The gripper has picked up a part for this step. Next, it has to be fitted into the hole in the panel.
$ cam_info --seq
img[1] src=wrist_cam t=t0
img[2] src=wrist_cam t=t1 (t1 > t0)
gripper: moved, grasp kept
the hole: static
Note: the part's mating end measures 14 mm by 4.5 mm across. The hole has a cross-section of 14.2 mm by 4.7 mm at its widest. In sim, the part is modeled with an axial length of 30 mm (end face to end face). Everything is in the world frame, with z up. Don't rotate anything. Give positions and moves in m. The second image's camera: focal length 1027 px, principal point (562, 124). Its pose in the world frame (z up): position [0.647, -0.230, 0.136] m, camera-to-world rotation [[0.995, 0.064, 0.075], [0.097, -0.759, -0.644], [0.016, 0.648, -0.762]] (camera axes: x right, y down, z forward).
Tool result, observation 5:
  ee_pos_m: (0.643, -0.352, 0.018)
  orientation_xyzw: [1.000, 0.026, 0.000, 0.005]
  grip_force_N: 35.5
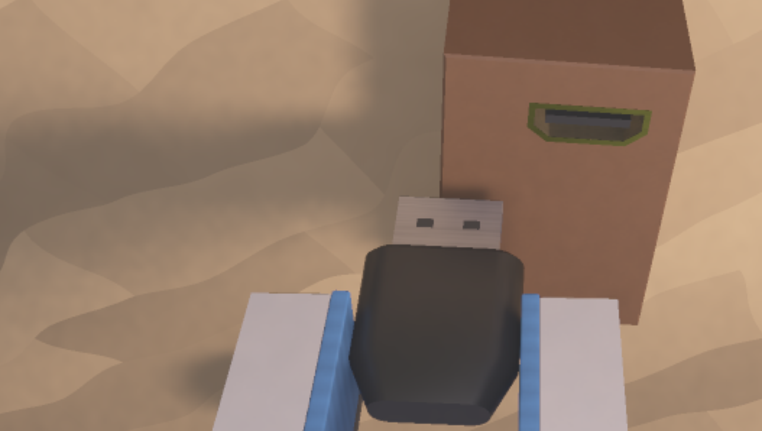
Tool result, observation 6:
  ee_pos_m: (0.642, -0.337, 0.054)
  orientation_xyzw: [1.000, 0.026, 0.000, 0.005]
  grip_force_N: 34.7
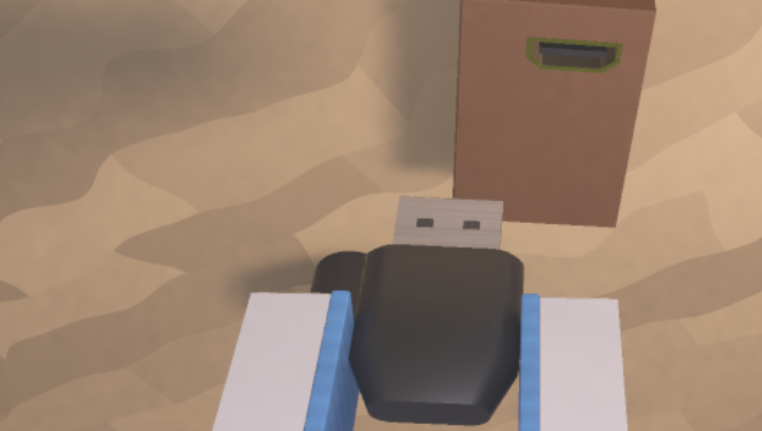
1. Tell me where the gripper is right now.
(0.642, -0.337, 0.054)
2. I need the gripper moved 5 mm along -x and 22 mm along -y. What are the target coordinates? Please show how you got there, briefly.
Now at (0.642, -0.337, 0.054)
Move by (-0.005, -0.022, 0.000)
x: 0.642 - 0.005 = 0.637
y: -0.337 - 0.022 = -0.359
z: 0.054 + 0.000 = 0.054
So: (0.637, -0.359, 0.054)
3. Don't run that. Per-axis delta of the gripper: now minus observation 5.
(-0.001, 0.015, 0.036)
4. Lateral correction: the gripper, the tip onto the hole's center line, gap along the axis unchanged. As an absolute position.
(0.660, -0.338, 0.054)
